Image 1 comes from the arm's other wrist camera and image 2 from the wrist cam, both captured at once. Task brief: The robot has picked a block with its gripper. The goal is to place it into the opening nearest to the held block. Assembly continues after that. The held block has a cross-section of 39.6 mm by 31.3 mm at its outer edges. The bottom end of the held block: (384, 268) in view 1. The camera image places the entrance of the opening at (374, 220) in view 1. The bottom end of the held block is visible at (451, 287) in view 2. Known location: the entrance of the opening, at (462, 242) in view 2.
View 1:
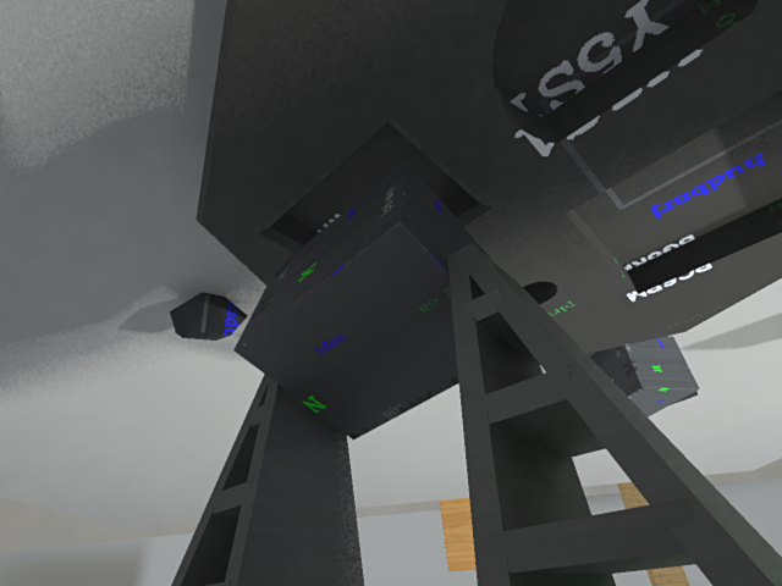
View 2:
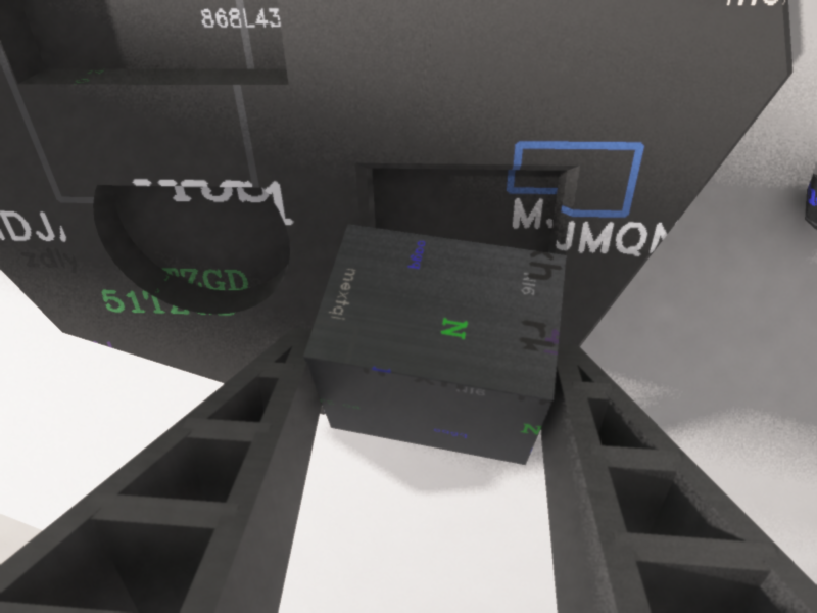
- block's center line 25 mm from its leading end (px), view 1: (374, 339)
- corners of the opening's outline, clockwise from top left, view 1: (268, 232), (388, 127), (481, 208), (364, 284)
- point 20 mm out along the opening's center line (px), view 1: (378, 284)
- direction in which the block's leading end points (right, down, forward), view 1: [0.06, -0.56, 0.82]
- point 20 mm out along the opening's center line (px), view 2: (462, 296)
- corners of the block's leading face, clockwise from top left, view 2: (347, 223), (566, 254), (539, 341), (363, 312)
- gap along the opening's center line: 16.7 mm
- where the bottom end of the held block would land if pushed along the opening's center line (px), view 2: (453, 243)
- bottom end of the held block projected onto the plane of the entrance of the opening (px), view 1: (379, 215)

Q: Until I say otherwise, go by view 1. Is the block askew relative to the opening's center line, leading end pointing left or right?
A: right

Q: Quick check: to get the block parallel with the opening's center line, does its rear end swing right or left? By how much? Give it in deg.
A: right, 6.8 degrees

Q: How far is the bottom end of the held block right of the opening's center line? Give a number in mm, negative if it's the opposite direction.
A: 1.5

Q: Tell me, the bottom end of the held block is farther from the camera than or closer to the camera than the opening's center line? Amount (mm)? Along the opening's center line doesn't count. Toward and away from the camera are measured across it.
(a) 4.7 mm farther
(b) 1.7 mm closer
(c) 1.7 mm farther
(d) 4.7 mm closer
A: b

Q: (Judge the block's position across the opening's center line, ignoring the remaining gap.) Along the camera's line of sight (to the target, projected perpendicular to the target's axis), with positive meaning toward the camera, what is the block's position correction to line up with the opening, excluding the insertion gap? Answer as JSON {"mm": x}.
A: {"mm": -1.7}

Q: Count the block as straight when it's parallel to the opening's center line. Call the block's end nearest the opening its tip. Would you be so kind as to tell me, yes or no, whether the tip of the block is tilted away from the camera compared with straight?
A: Yes

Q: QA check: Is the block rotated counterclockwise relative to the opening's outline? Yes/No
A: No

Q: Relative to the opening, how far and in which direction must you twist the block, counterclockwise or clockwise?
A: Twist it 2.2° counterclockwise.
